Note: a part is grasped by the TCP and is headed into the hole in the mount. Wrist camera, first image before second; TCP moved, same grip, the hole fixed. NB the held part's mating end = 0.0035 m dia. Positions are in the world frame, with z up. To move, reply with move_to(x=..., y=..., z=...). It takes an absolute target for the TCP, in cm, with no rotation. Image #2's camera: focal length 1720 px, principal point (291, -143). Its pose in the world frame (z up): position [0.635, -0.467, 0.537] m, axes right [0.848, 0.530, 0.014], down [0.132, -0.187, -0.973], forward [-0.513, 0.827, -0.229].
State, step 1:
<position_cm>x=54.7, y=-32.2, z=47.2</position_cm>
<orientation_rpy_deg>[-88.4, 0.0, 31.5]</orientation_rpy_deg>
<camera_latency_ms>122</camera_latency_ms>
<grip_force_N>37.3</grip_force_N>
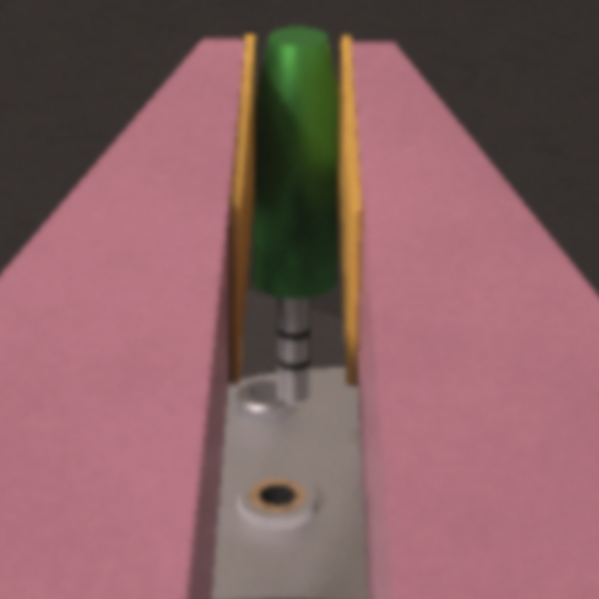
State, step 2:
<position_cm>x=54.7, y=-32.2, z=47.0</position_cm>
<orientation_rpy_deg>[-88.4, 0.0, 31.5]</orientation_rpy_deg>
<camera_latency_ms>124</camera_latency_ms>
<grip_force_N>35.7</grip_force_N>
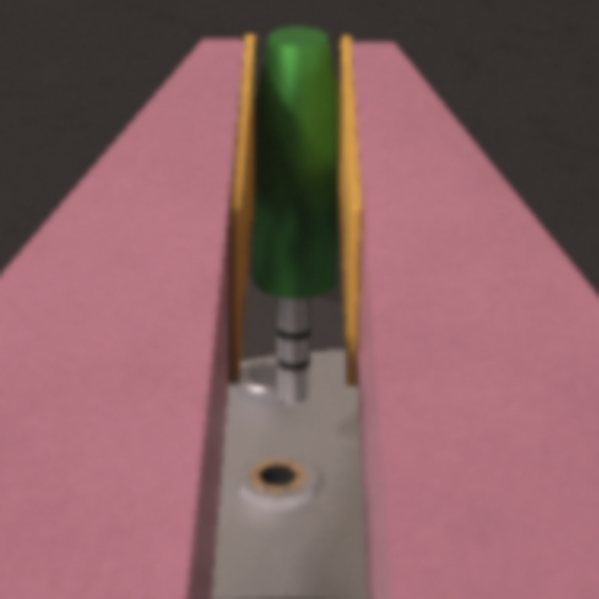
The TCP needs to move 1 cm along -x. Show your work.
Now at x=54.7, y=-32.2, z=47.0
Move by x=-1.0, y=0.0, z=0.0
x: 54.7 - 1.0 = 53.7
y: -32.2 + 0.0 = -32.2
z: 47.0 + 0.0 = 47.0
So: move_to(x=53.7, y=-32.2, z=47.0)

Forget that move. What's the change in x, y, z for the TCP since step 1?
x=0.0, y=0.0, z=-0.2

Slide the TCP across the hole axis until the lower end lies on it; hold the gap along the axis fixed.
move_to(x=54.7, y=-32.5, z=47.0)

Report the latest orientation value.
[-88.4, 0.0, 31.5]
